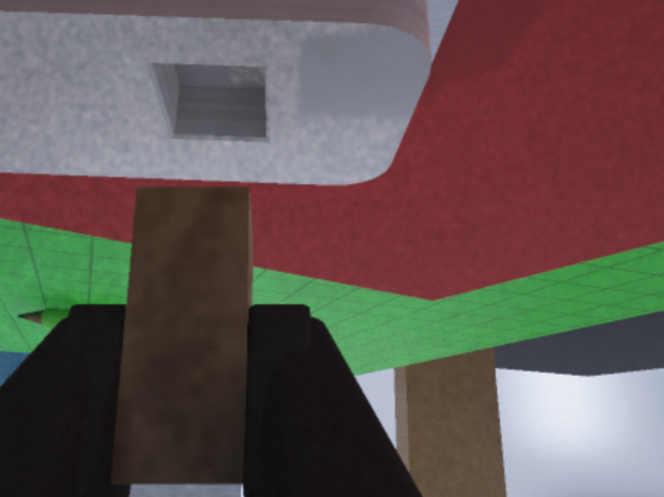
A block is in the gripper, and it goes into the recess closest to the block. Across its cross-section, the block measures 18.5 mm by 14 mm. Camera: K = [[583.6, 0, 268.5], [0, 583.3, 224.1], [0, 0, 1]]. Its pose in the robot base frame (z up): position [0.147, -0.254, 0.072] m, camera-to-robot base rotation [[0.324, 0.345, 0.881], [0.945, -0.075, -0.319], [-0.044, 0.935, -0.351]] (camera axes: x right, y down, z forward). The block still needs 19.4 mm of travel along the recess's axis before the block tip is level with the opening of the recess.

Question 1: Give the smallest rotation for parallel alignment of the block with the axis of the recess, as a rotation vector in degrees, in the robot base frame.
[2, -1, 0]

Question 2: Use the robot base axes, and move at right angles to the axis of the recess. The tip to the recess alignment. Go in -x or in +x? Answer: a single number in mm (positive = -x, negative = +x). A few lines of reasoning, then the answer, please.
Move right ≈ 0.6 mm, along [0.45, 0.89, 0.00]
Move away from the camera ≈ 3.7 mm, along [0.89, -0.45, 0.00]
x: 0.6 × 0.45 + 3.7 × 0.89 = 3.6 mm
Answer: -3.6

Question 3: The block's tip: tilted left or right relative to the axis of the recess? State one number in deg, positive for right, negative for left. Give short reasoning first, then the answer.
Tip at (201, 213)
30 mm back along its center line: (190, 443)
If it were straight, that would be at (180, 443)
The difference has a component of 10.9 px right
At about 8.34 px/mm, that's 10.9 / 8.34 = 1.3 mm
Its back end leans asin(1.3 / 30) = 2° that way, so its tip points left
Answer: -2

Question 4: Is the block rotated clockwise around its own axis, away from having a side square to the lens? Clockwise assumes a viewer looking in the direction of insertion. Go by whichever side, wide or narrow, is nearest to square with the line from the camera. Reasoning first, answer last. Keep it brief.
Across its tip, its midline runs from (150, 213) to (251, 213)
Square to the camera, that would run from (149, 210) to (251, 215)
So it's rolled about 7° counterclockwise
Answer: no

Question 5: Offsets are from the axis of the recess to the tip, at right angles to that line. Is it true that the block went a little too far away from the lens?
No

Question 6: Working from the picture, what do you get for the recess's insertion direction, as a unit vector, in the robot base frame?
[0.00, 0.00, -1.00]

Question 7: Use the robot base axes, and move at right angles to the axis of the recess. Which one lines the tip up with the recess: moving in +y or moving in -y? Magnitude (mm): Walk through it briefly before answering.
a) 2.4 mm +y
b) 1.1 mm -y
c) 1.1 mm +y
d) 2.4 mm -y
Move right ≈ 0.6 mm, along [0.45, 0.89, 0.00]
Move away from the camera ≈ 3.7 mm, along [0.89, -0.45, 0.00]
y: 0.6 × 0.89 + 3.7 × -0.45 = -1.1 mm
Answer: b
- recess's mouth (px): (214, 106)
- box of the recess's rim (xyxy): [151, 65, 266, 140]
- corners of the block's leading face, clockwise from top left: (136, 185), (249, 185), (253, 235), (162, 235)
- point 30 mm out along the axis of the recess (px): (197, 294)
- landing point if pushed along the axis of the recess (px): (212, 93)
